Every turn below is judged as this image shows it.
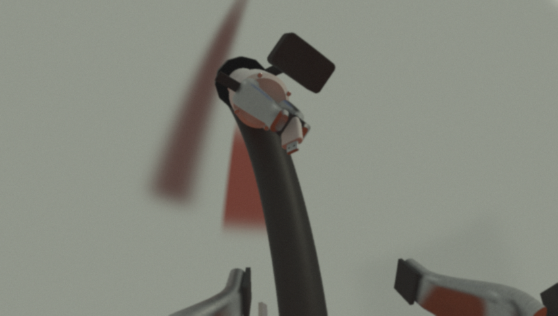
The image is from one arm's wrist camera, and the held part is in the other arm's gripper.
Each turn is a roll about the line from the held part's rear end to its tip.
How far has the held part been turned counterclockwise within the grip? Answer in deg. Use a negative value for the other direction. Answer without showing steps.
-18
